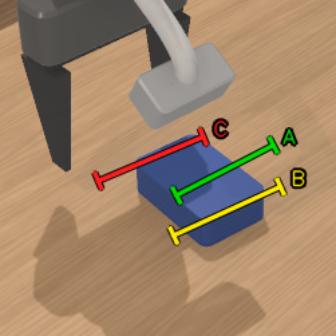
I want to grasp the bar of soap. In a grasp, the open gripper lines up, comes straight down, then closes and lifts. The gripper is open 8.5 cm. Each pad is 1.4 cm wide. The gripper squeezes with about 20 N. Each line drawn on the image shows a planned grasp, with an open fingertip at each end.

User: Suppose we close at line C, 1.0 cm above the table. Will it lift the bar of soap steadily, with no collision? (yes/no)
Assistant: no
